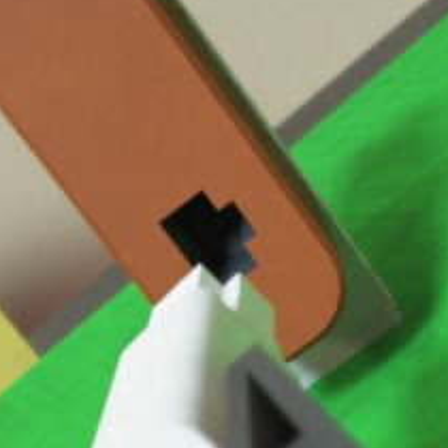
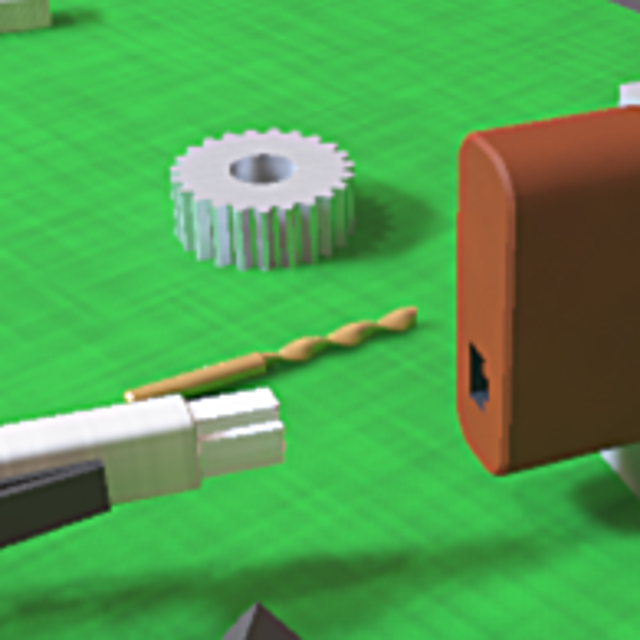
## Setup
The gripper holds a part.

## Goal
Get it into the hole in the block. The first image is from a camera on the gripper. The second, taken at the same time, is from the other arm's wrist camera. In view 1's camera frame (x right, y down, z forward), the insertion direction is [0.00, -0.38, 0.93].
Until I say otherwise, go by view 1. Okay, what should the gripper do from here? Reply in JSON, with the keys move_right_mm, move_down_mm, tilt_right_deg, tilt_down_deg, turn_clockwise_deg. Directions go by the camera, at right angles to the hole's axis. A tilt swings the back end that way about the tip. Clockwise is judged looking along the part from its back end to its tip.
{"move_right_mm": -0.7, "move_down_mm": 0.0, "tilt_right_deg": 3, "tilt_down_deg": -2, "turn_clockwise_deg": 8}
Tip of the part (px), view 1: [217, 326]
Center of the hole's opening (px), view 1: [208, 244]
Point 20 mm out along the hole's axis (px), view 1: [209, 282]
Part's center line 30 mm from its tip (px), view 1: [203, 434]
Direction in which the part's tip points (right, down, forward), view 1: [0.05, -0.40, 0.92]
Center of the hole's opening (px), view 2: [476, 377]
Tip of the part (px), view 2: [276, 426]
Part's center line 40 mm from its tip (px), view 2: [45, 468]
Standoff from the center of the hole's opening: 39 mm
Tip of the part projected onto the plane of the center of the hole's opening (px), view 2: [477, 380]
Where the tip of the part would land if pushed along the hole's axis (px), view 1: [214, 244]
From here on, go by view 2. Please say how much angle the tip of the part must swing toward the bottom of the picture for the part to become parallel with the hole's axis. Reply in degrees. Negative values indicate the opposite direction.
-2
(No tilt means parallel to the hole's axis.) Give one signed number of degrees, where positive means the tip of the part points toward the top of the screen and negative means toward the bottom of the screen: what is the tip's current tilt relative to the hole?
-2
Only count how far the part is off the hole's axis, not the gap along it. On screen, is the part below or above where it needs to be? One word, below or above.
below
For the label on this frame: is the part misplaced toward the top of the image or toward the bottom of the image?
Bottom
